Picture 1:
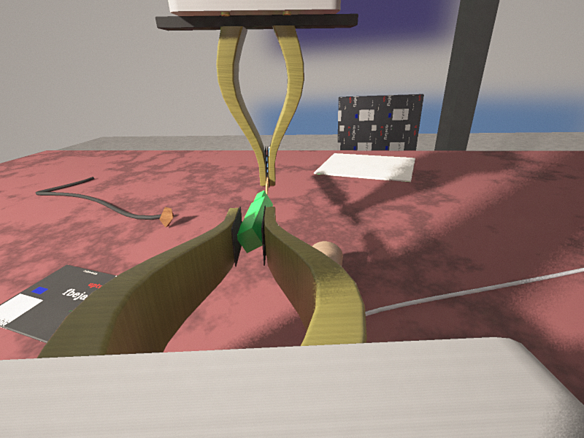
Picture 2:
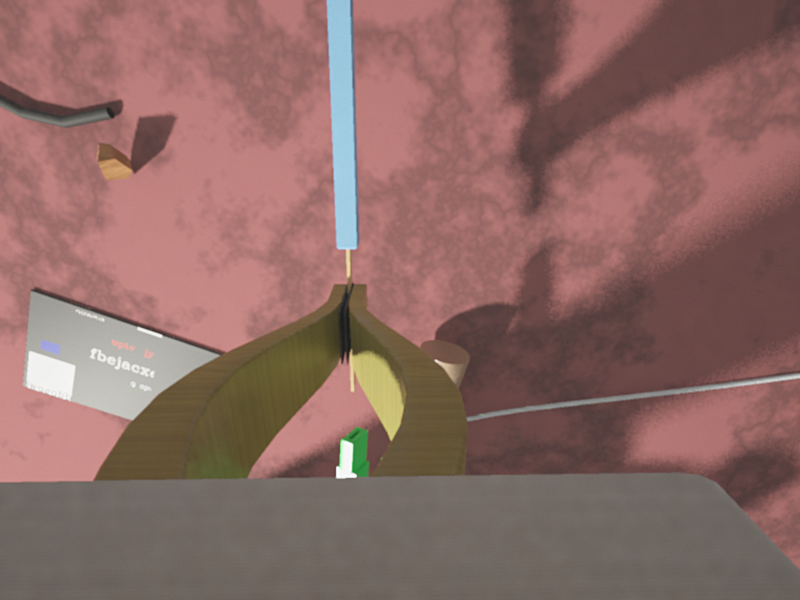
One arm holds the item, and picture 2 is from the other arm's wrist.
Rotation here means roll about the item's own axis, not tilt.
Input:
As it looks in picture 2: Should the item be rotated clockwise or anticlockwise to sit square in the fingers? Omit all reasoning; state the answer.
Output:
anticlockwise
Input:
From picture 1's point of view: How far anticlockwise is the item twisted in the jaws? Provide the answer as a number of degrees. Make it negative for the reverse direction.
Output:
+28.1
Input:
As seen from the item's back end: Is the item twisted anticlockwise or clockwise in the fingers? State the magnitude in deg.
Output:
anticlockwise, 28.1 deg
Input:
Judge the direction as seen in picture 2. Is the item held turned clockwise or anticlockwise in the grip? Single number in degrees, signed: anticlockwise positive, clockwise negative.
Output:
-28.1
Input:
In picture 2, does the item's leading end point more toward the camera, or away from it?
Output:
toward
